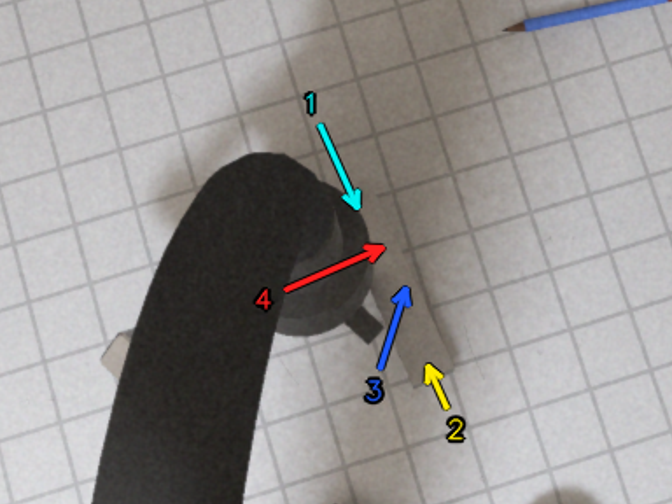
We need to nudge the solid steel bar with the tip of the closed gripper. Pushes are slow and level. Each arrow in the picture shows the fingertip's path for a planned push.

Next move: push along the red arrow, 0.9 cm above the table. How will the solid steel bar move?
It slides, and turns clockwise by about 25° (seen from above).
